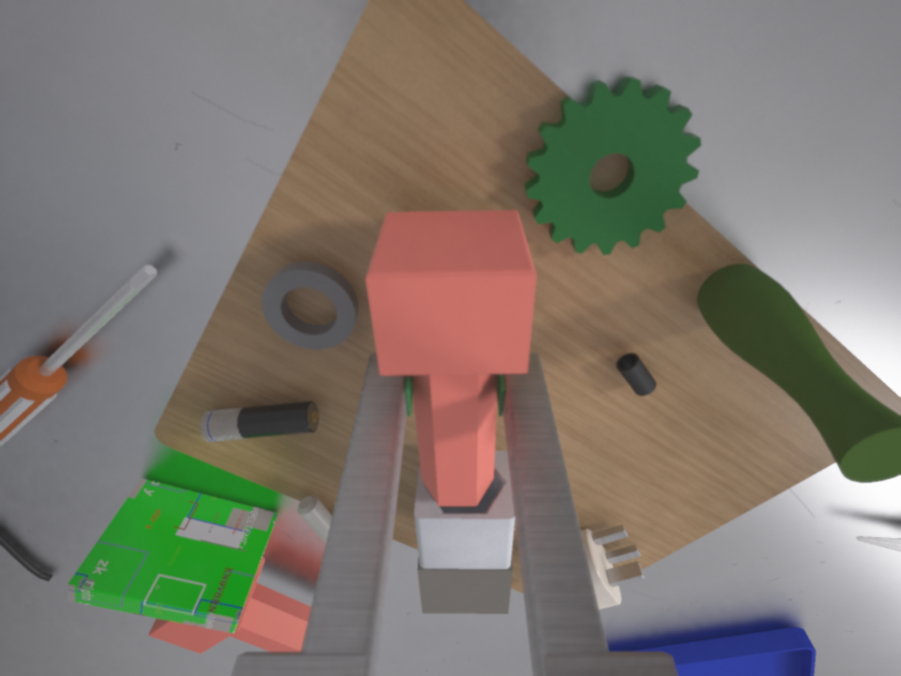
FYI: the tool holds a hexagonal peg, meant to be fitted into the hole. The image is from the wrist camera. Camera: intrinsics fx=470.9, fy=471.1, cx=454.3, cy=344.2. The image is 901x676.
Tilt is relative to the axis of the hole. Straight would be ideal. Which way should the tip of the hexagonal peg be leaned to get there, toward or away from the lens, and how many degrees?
Toward the lens, 2°
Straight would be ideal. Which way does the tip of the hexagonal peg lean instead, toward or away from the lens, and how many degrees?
Away from the lens, 2°
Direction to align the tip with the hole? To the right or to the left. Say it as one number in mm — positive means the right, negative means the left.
3
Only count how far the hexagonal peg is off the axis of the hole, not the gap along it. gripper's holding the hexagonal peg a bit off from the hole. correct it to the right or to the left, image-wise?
to the right
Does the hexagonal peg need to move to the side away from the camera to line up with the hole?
Yes
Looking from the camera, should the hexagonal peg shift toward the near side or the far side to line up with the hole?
Far side
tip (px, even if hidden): (457, 480)
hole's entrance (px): (464, 482)
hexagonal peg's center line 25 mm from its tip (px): (456, 440)
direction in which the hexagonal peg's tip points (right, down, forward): [0.02, 0.80, 0.60]
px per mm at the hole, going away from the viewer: 1.9
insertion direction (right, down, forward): [0.02, 0.82, 0.58]
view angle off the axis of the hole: 39 degrees
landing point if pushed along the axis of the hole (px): (457, 485)
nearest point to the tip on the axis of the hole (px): (464, 477)
